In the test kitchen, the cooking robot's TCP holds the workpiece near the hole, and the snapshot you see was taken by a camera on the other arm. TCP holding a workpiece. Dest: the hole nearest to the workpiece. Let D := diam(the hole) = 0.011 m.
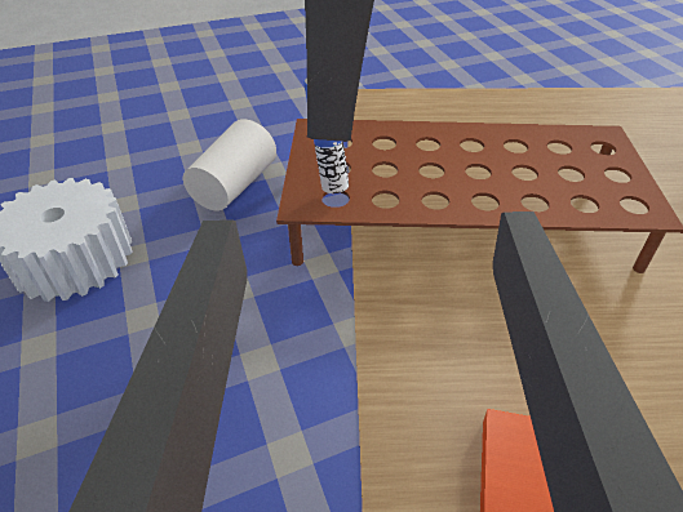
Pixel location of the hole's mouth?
(335, 198)
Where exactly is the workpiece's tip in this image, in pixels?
(335, 186)
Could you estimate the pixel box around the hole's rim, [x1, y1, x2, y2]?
[321, 189, 349, 207]
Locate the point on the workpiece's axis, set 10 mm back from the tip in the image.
(332, 164)
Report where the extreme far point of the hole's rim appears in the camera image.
(335, 189)
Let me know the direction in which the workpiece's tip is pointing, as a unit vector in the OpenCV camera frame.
[0.09, 0.78, 0.62]
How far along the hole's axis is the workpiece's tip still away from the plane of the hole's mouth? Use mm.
4.7 mm
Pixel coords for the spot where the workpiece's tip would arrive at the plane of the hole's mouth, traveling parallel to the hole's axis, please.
(335, 195)
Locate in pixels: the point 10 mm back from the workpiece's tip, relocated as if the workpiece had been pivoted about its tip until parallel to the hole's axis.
(335, 165)
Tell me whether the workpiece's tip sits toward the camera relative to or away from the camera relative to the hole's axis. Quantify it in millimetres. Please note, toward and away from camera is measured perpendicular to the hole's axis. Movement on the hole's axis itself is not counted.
1.3 mm away
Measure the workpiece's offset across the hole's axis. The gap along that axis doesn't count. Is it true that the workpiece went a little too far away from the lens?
Yes
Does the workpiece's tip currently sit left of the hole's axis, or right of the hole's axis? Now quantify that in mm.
0.1 mm right
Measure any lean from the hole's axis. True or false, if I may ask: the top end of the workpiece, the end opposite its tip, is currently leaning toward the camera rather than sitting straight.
False
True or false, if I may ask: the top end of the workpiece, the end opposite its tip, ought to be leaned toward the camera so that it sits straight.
True
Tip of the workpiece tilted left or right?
Right
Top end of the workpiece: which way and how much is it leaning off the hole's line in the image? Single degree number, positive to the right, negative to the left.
-6°
